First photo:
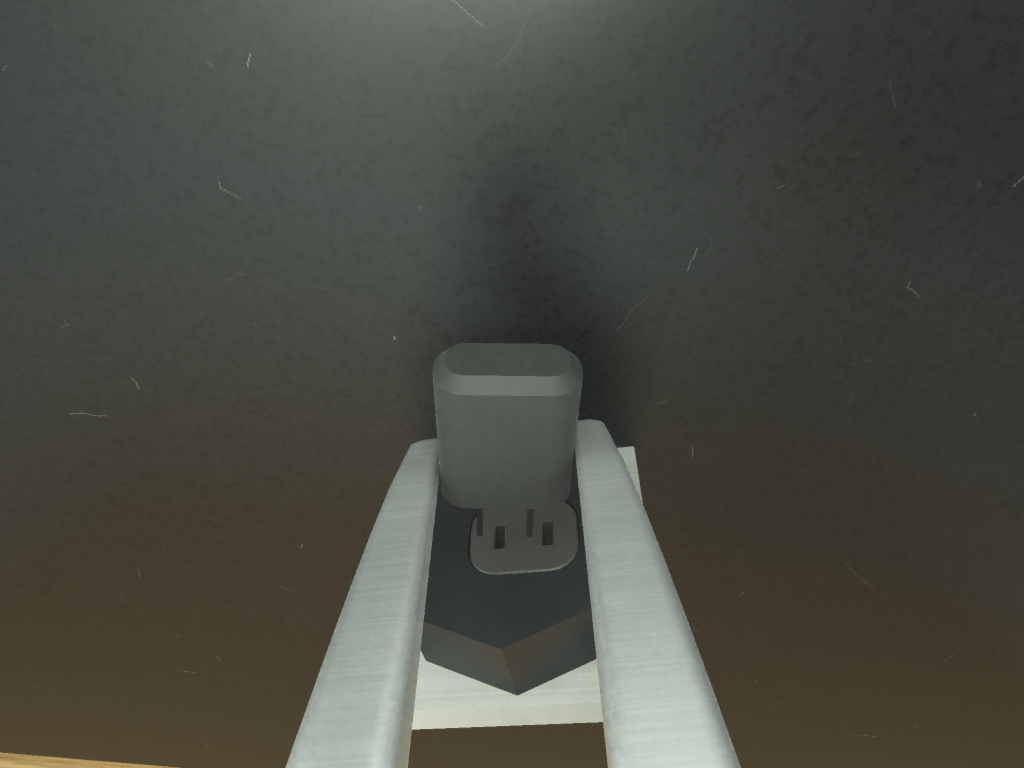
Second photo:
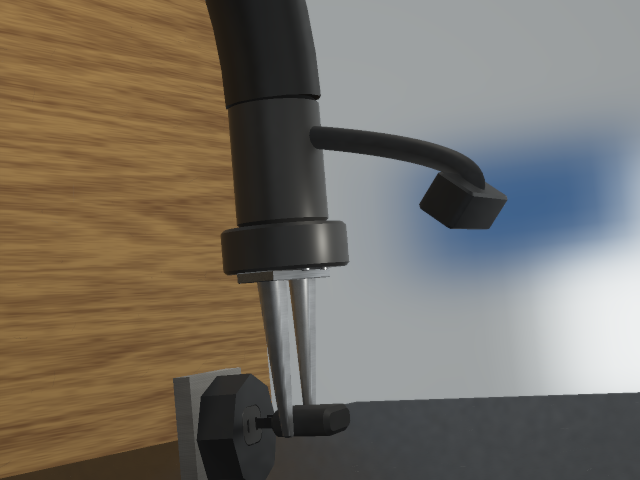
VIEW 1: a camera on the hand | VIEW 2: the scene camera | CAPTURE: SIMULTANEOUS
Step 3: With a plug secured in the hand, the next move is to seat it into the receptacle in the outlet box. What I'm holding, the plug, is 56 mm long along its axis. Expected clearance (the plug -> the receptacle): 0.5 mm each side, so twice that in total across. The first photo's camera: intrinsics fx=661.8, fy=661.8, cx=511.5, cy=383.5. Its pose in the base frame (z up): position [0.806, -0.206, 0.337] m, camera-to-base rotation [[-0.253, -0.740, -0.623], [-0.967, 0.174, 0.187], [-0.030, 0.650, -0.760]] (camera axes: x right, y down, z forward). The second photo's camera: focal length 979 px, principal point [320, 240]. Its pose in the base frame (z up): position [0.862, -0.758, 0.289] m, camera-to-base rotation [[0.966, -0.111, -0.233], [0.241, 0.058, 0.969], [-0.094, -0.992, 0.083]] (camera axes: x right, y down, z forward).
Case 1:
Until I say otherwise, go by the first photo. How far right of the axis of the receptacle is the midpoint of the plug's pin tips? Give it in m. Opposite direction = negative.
-0.0043
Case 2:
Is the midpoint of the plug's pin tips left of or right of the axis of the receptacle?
Left
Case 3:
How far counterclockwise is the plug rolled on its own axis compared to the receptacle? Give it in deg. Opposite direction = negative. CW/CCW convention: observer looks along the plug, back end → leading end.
2
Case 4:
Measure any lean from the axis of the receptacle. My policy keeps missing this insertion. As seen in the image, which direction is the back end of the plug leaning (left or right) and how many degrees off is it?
Right, 10 degrees
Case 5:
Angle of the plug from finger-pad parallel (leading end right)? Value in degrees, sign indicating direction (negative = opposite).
-11
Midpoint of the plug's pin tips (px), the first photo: [504, 527]
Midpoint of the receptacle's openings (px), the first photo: [523, 534]
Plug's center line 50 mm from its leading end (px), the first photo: [507, 380]
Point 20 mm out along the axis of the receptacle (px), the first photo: [510, 484]
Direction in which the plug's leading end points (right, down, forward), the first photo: [-0.02, 0.76, 0.65]
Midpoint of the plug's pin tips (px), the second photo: [262, 421]
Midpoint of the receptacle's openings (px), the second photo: [252, 424]
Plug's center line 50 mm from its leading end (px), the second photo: [331, 419]
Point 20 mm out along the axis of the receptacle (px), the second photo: [282, 423]
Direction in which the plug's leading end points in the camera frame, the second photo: [-0.86, 0.12, 0.49]
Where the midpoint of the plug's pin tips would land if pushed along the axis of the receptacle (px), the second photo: [254, 422]
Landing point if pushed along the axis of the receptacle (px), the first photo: [507, 539]
